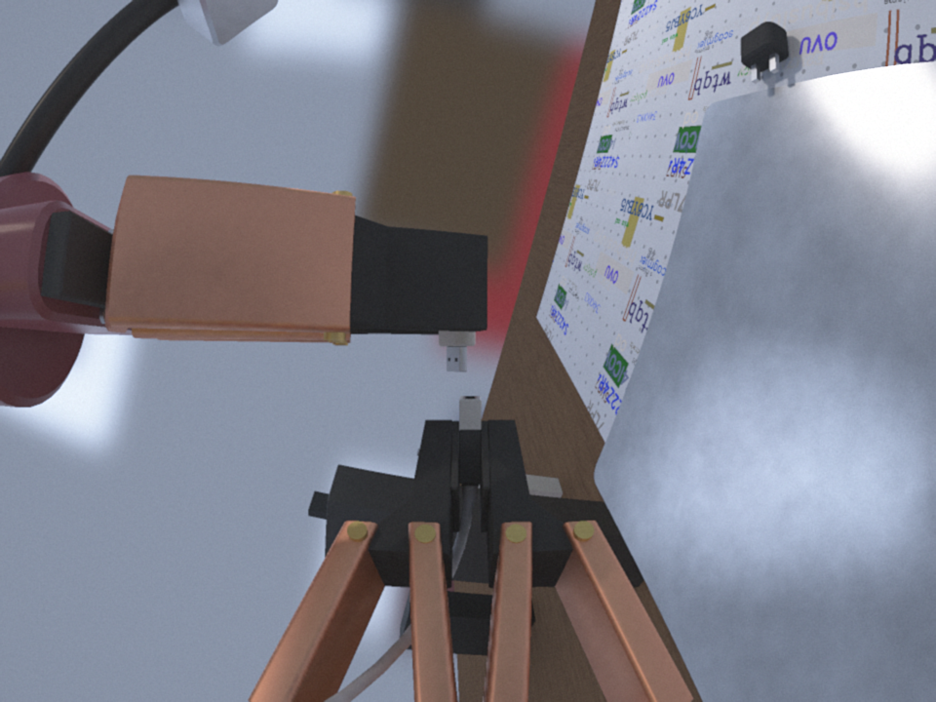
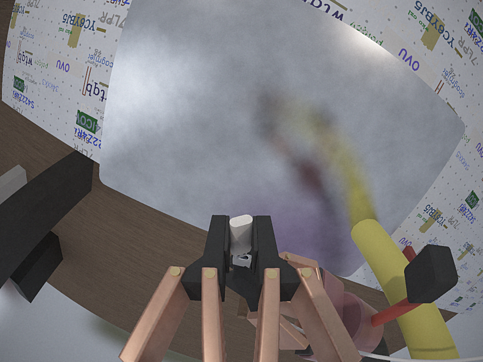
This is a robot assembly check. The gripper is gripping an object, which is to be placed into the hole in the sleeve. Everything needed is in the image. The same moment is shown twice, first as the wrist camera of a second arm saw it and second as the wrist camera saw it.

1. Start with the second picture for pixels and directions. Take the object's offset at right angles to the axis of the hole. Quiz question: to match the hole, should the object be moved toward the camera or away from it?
Away from it
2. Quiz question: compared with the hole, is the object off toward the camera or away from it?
Toward it
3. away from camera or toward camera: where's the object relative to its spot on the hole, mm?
toward camera, 3.6 mm
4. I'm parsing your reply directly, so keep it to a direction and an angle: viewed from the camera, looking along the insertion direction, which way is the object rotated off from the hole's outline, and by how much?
counterclockwise 35°
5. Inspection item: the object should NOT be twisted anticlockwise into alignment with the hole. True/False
True
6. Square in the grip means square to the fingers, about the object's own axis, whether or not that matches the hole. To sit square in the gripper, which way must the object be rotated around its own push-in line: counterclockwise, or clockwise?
It must be rotated clockwise, by 20 degrees.
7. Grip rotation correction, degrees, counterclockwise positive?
-20°
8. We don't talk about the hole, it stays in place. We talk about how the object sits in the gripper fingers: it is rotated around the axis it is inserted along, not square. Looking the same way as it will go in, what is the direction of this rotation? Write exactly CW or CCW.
CCW
